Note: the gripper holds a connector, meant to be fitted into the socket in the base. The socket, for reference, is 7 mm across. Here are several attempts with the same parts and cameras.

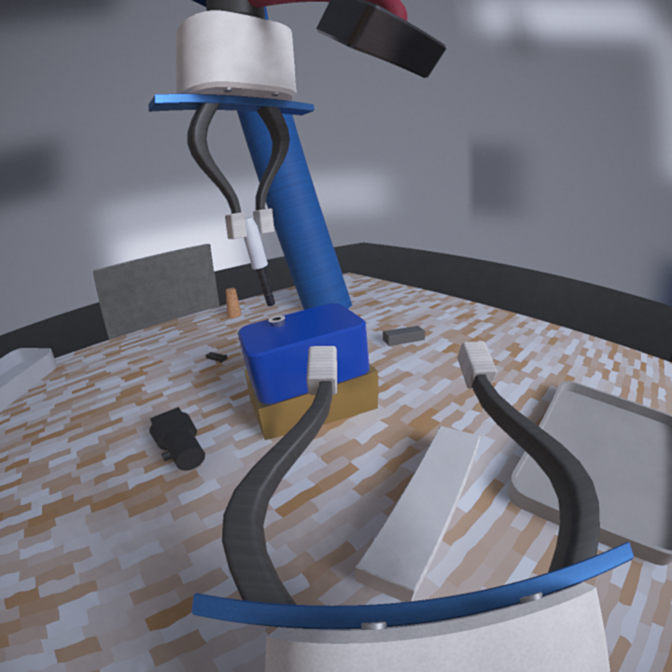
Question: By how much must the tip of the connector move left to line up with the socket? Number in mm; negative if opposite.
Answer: -1.8
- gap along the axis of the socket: 9.9 mm

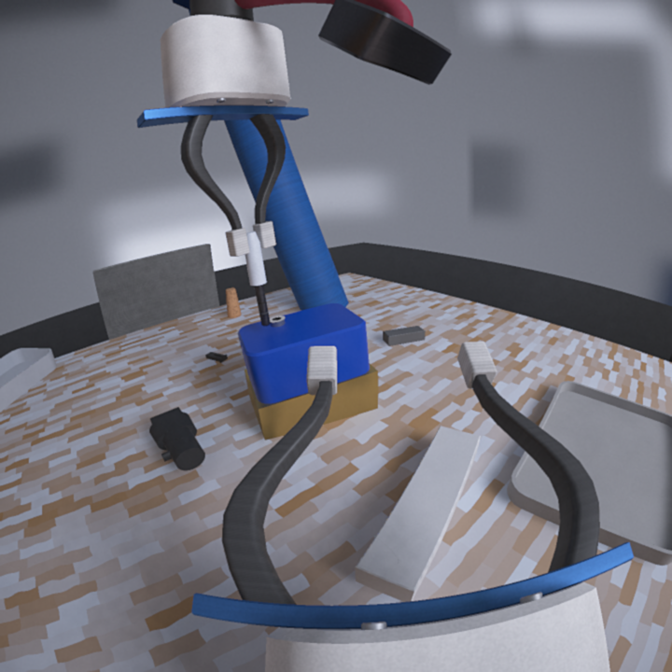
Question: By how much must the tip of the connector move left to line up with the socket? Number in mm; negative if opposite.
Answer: -8.1
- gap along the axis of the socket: 0.6 mm

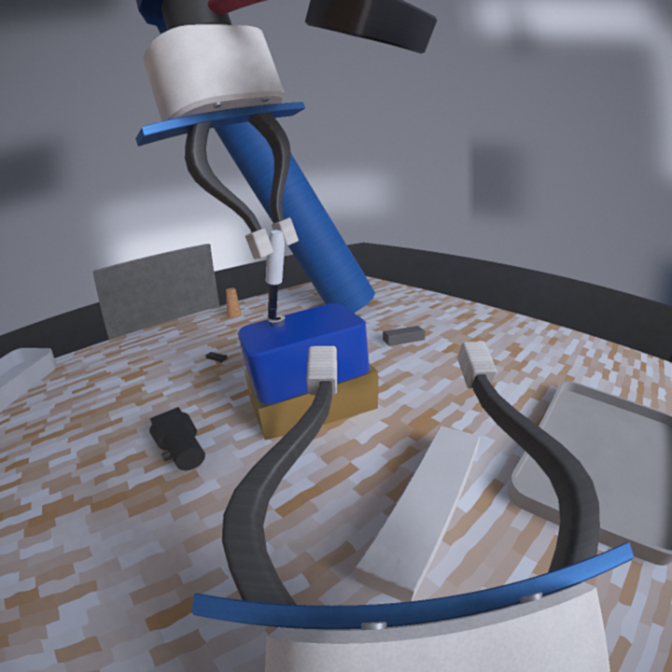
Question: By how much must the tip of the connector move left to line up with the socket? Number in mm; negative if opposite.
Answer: -3.2
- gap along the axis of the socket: 2.1 mm

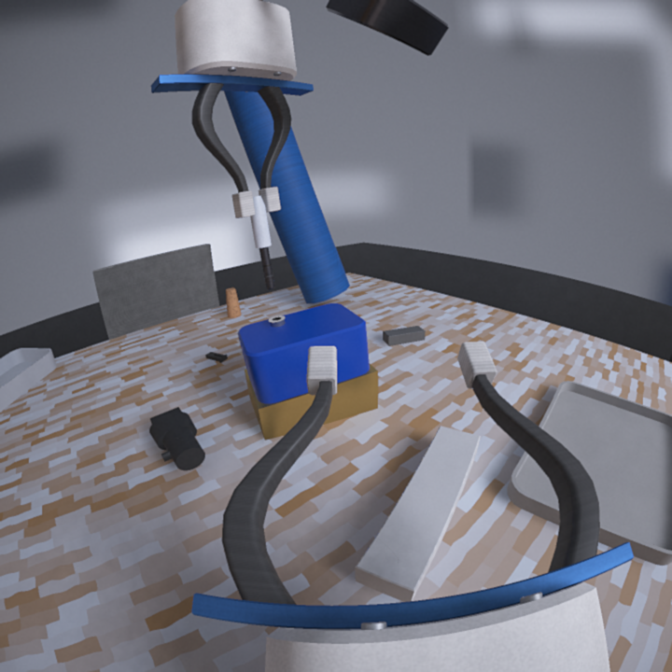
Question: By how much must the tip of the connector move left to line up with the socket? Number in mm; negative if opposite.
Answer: 0.0
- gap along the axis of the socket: 22.8 mm

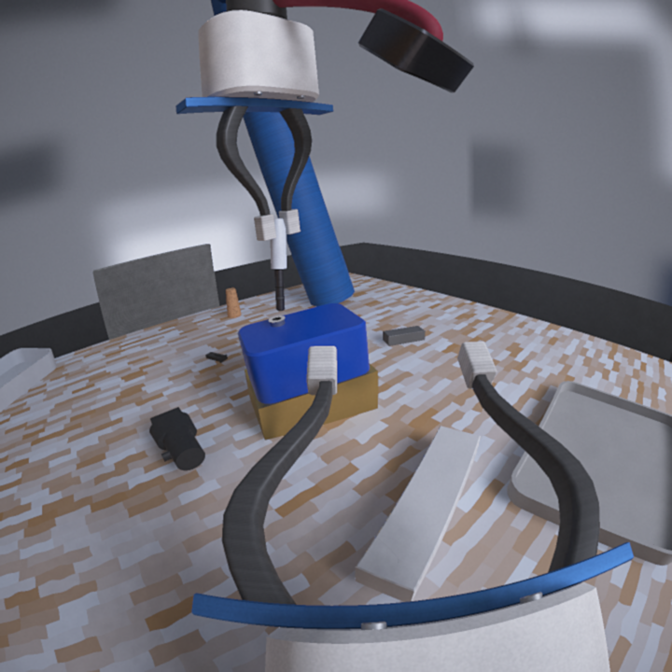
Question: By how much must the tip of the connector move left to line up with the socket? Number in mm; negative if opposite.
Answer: 3.8
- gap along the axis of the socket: 6.0 mm

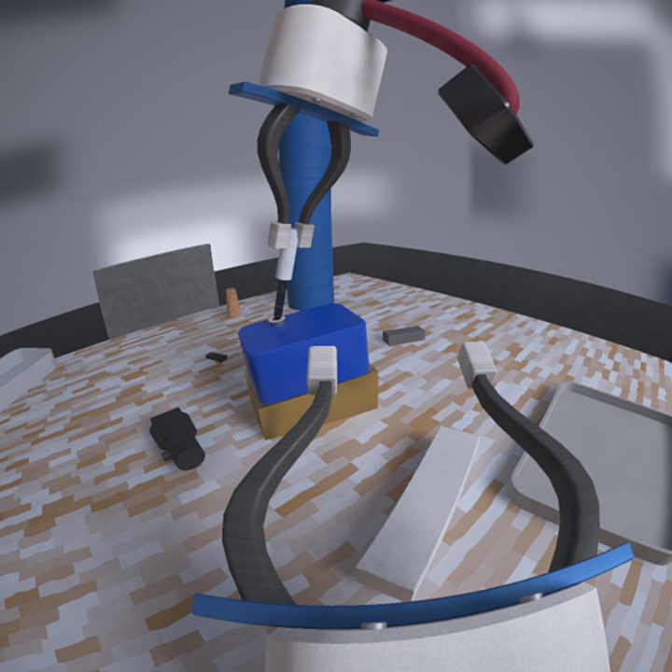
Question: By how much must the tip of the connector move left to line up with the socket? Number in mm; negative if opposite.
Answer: 0.9
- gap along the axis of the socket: 0.8 mm

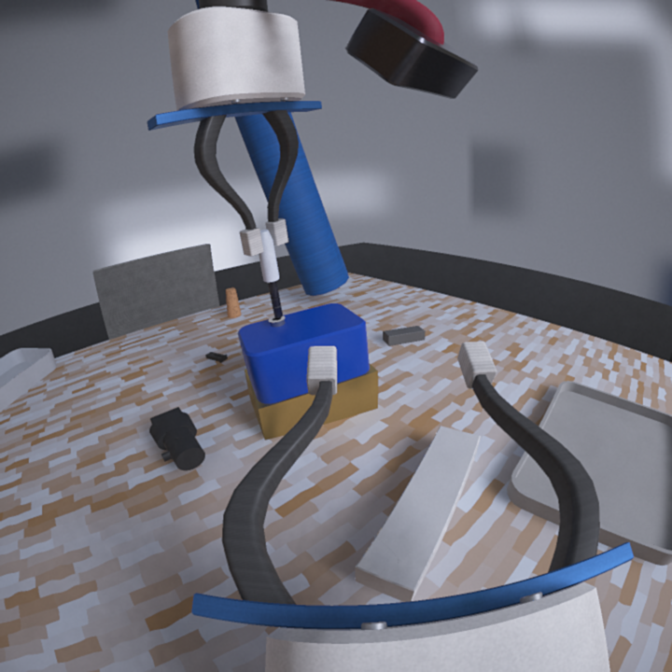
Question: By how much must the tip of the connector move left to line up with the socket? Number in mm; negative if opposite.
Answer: 1.9
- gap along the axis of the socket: 0.4 mm

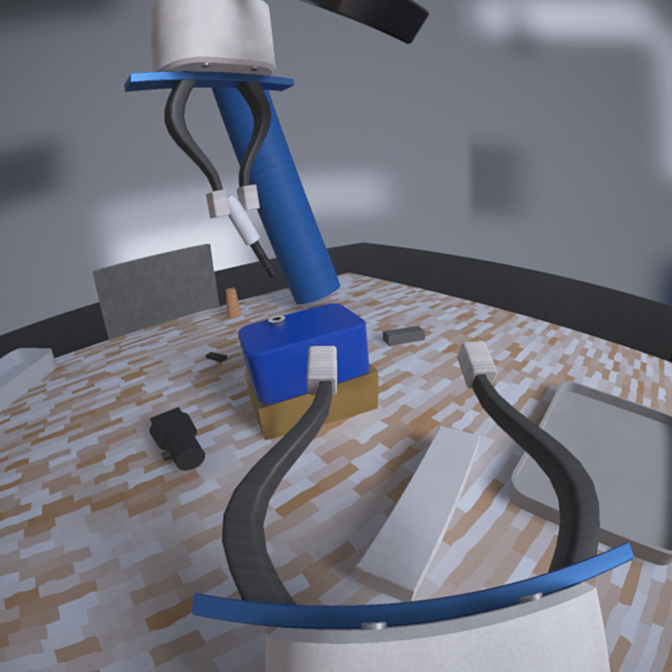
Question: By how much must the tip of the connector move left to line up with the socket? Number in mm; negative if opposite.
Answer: 3.4
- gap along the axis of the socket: 30.2 mm
